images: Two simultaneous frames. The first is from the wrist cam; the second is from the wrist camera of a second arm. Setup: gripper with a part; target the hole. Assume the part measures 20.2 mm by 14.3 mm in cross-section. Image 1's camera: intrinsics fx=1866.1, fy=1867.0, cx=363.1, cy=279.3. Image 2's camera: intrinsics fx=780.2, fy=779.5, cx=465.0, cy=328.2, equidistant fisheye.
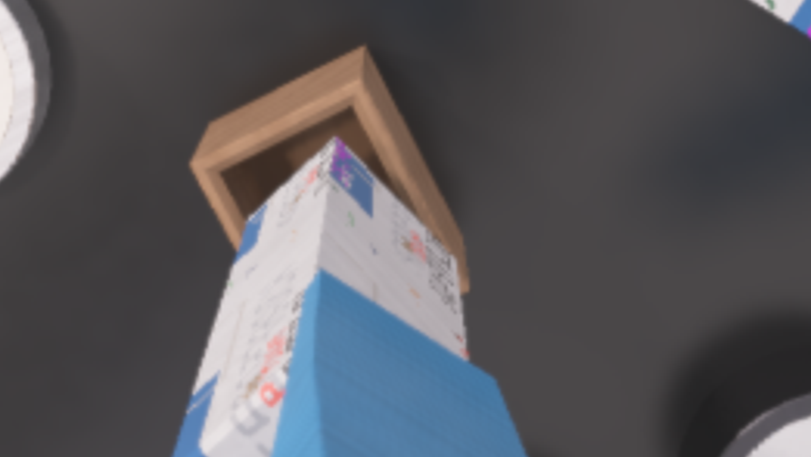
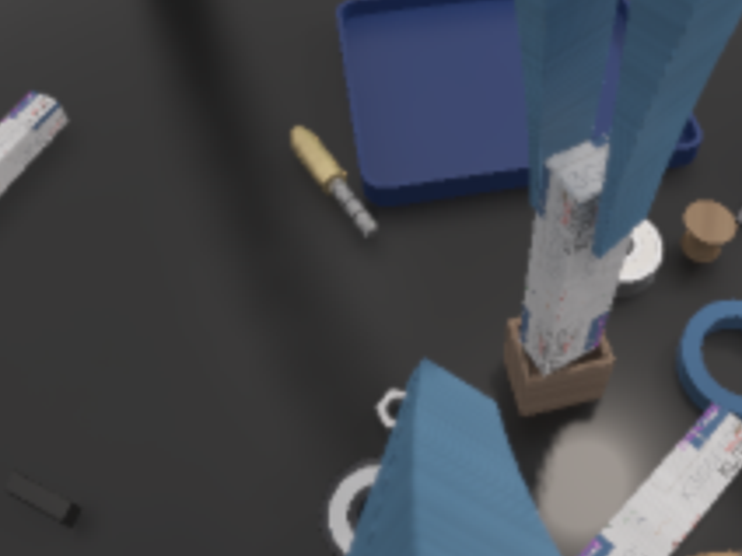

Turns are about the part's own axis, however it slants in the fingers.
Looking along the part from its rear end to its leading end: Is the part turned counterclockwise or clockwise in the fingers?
Clockwise
